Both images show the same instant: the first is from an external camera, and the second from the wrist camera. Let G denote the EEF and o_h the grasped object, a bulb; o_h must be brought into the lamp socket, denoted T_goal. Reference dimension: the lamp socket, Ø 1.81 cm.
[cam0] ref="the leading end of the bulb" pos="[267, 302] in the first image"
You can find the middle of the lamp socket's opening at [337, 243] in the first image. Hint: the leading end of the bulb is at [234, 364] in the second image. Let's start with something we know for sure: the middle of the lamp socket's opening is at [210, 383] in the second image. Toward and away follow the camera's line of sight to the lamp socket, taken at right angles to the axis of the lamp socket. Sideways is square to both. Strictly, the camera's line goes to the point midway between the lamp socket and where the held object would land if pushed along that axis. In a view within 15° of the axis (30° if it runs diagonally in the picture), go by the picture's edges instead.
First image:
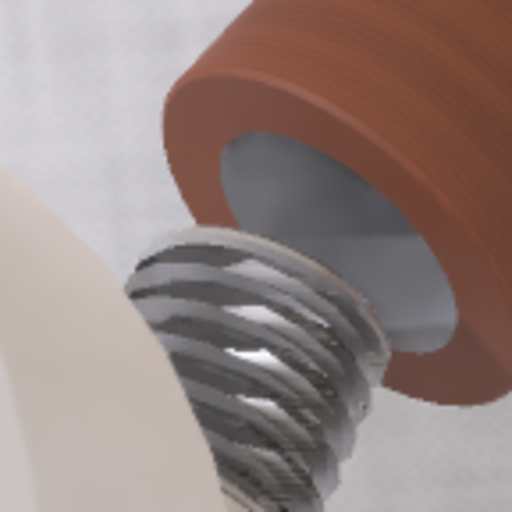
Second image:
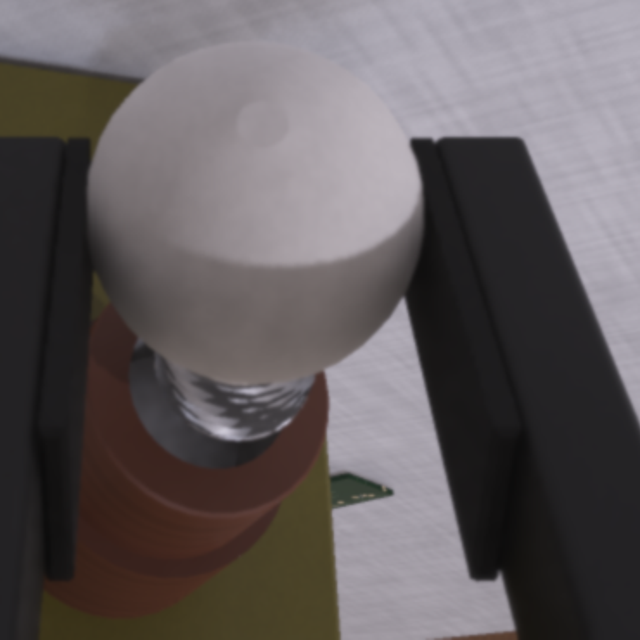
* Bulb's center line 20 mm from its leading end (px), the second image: [244, 284]
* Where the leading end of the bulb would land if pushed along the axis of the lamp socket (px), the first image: [327, 236]
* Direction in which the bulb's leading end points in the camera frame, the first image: [0.36, -0.79, 0.50]

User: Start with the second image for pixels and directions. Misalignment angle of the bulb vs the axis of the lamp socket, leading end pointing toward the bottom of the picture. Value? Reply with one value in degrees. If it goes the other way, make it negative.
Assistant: +1
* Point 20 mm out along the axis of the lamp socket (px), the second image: [273, 313]
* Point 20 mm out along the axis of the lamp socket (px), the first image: [134, 467]
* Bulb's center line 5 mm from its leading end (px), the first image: [236, 369]

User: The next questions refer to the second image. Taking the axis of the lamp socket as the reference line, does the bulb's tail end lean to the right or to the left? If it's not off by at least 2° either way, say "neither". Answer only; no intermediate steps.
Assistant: Left
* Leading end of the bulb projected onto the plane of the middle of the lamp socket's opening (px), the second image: [217, 384]
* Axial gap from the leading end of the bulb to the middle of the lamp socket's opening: 6.0 mm

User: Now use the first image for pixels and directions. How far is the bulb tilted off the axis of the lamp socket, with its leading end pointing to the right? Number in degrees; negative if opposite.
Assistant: -16

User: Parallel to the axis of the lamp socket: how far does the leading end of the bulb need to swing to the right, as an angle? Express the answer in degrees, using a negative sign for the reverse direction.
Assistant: +16
